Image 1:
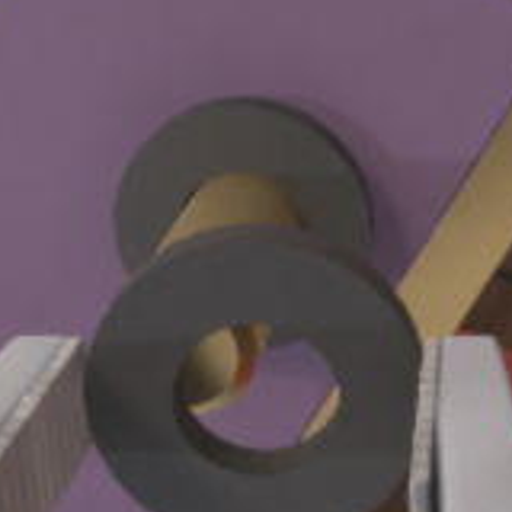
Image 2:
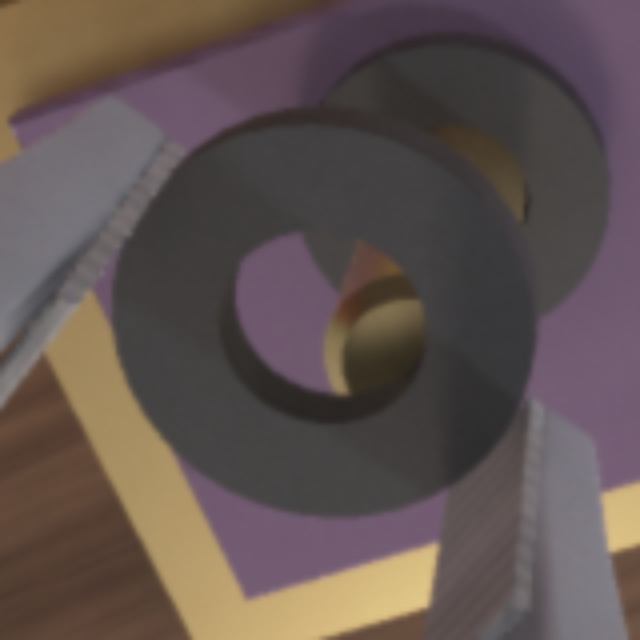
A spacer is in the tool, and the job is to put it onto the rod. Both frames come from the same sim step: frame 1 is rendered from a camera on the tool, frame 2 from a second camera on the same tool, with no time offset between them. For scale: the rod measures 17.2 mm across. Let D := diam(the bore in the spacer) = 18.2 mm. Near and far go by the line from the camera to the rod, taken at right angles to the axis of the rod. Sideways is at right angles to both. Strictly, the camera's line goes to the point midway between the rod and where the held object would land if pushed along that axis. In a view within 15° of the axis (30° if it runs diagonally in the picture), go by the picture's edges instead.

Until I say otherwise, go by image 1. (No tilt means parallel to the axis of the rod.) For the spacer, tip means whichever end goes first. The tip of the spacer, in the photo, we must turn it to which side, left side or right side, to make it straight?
right
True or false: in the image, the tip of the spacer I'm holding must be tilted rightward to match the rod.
True
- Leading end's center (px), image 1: (262, 377)
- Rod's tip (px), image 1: (179, 354)
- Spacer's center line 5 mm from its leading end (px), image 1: (257, 396)
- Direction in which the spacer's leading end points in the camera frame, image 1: [-0.05, -0.37, 0.93]
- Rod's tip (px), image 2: (412, 365)
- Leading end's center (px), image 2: (335, 302)
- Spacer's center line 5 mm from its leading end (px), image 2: (325, 324)
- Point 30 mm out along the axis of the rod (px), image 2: (372, 536)
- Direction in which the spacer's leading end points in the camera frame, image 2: [0.04, -0.34, 0.94]
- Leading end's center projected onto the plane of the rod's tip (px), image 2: (339, 291)
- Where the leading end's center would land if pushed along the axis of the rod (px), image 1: (265, 368)
